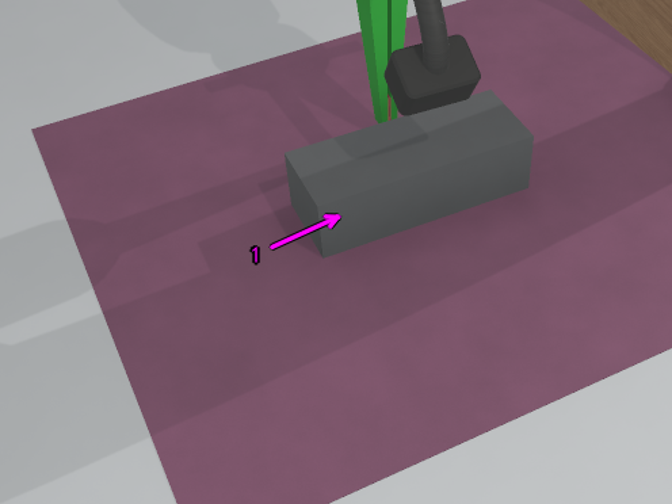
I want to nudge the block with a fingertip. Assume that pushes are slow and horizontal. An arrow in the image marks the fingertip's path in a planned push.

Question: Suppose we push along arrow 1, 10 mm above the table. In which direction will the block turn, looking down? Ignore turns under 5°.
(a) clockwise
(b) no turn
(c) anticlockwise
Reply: b
